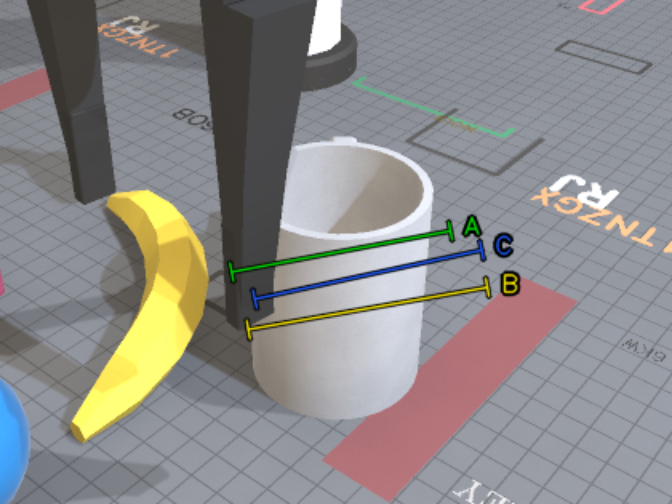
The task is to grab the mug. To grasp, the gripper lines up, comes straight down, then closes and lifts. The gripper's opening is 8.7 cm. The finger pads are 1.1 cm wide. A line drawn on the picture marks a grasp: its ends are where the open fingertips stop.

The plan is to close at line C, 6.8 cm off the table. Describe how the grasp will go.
It slips out as the fingers close.
